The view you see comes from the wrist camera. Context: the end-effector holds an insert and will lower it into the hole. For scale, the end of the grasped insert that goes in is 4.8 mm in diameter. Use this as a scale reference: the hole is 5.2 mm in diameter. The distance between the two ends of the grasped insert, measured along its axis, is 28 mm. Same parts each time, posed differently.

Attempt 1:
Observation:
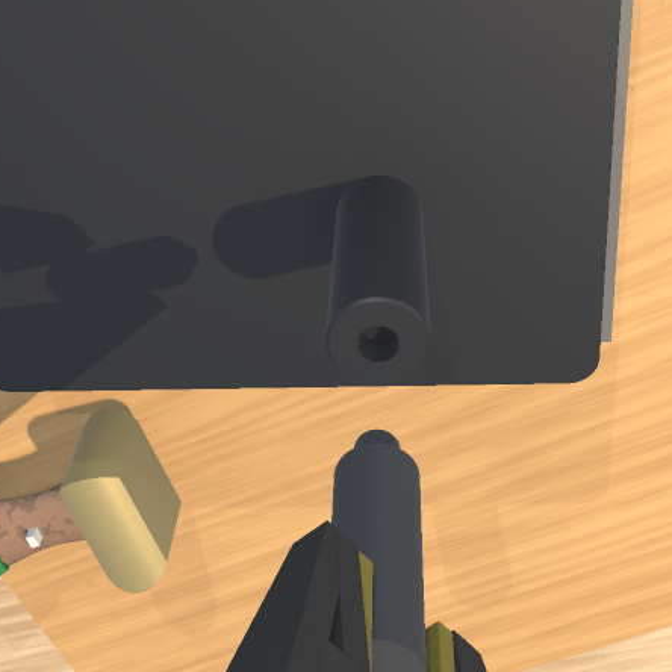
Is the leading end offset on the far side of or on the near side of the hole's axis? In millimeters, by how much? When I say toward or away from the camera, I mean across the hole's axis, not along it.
0 mm
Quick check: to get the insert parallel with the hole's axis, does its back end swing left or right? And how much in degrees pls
0 degrees

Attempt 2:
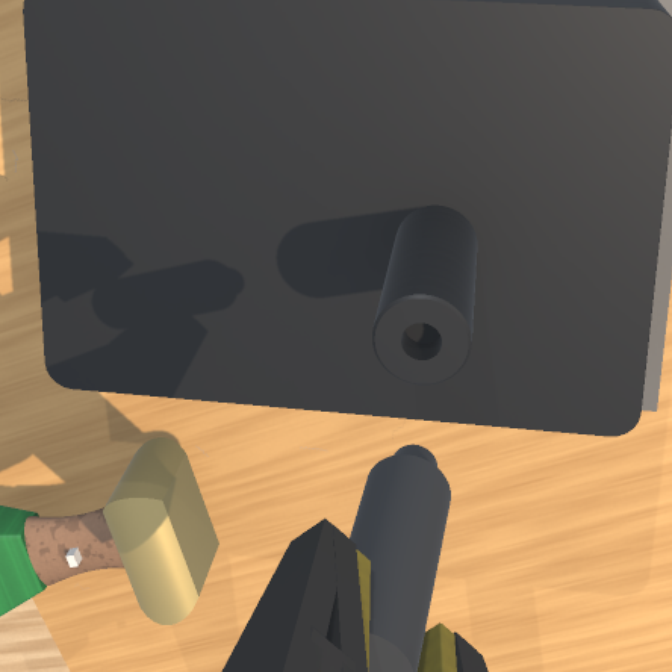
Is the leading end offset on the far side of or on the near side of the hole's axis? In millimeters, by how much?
1 mm to the far side
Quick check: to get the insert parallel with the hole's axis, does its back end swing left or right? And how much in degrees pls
4 degrees right

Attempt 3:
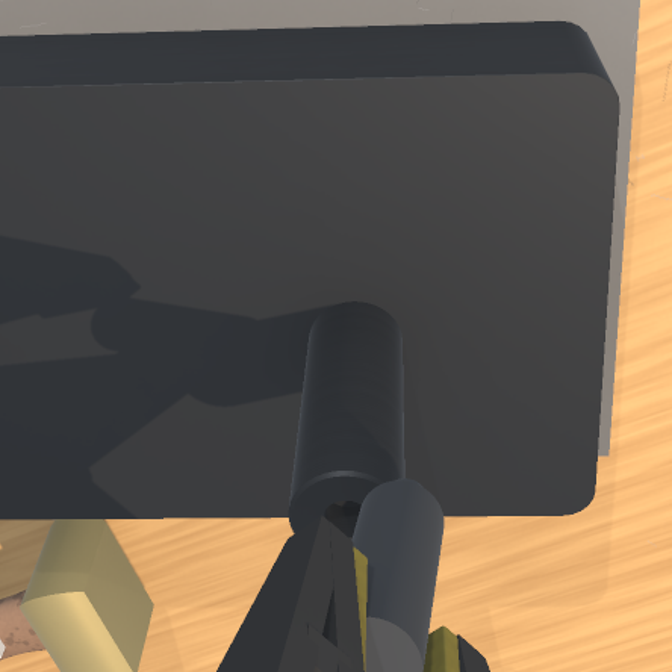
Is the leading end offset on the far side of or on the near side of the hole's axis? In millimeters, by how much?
4 mm to the near side
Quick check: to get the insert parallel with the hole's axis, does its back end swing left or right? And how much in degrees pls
7 degrees right

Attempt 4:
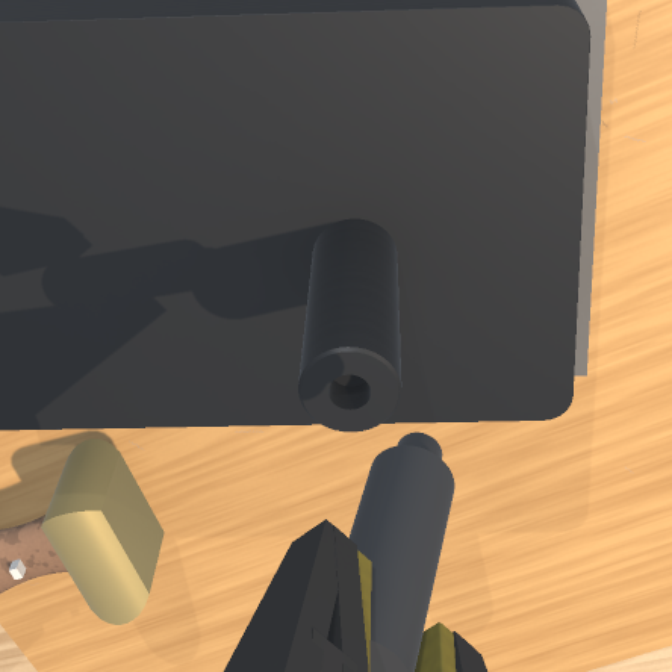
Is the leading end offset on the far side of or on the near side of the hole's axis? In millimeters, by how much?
6 mm to the near side
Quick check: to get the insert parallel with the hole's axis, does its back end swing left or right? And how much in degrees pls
12 degrees right
